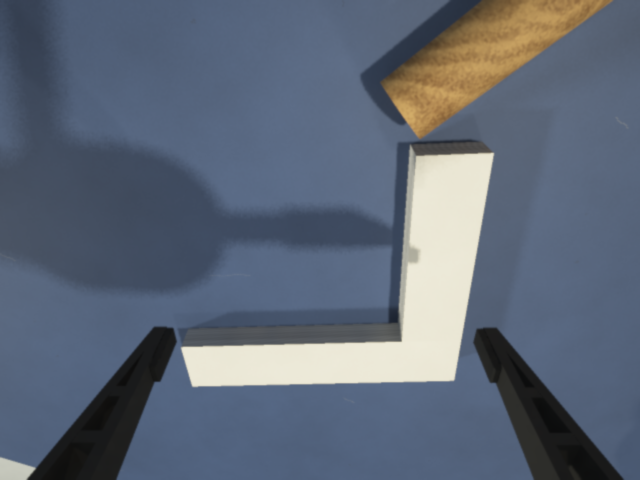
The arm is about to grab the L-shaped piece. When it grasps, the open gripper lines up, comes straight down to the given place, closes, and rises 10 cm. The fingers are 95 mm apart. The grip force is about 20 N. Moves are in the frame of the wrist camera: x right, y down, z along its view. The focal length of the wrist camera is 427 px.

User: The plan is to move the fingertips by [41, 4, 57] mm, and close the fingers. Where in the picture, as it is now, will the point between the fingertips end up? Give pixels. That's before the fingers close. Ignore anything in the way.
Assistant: [413, 316]

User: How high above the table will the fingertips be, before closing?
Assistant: 8 mm

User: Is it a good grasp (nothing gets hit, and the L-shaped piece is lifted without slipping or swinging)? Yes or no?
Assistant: Yes

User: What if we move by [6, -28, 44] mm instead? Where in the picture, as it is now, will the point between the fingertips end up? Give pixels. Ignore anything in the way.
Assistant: [337, 245]

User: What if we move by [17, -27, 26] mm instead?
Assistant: [367, 246]

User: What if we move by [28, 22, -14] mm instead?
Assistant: [424, 422]

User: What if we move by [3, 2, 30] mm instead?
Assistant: [330, 323]

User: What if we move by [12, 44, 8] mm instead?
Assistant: [359, 461]

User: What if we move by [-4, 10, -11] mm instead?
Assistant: [310, 377]
